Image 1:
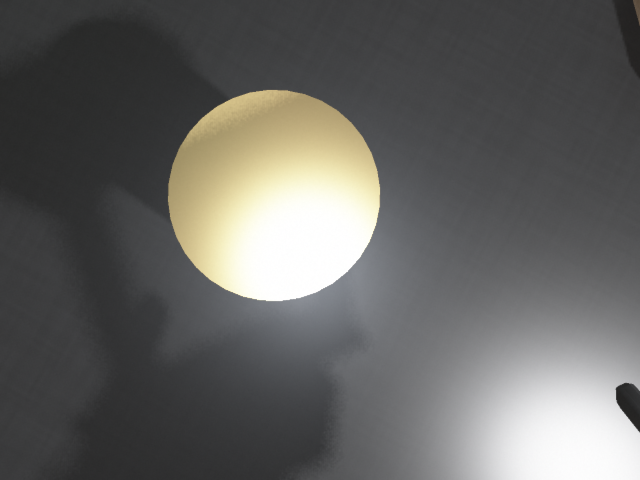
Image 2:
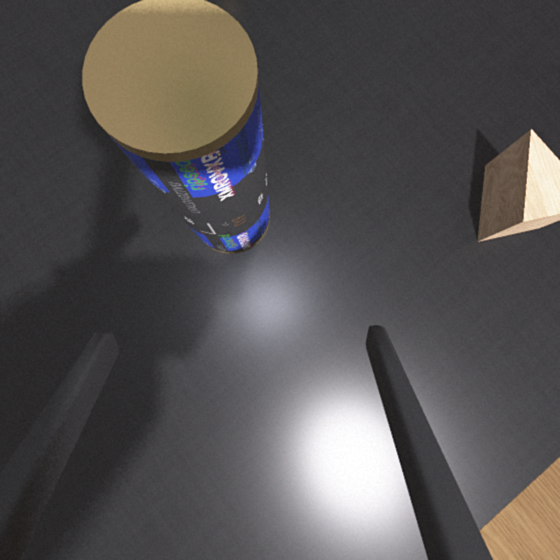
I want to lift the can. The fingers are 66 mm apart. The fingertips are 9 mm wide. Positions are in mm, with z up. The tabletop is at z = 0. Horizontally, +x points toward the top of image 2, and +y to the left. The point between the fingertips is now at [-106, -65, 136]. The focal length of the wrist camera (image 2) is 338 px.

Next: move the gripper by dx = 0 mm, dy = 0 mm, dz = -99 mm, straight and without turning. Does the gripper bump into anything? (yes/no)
no

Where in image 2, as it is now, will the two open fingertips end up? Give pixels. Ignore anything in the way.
[201, 334] and [321, 331]
